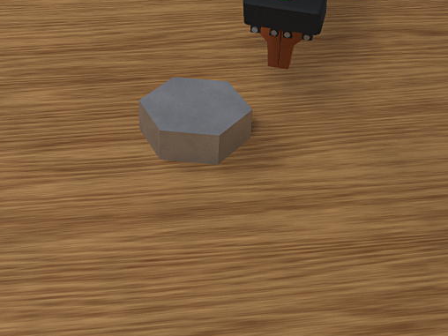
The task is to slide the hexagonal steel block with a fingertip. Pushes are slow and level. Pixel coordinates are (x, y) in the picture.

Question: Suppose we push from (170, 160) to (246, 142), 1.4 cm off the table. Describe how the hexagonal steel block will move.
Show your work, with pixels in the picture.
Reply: In the picture, it goes mostly right.
The center of mass is at (194, 119).
The push's line passes below the center of mass.
Pushing right, below the center of mass, turns it counterclockwise.
Answer: It slides, and turns counterclockwise by about 20° (seen from above).
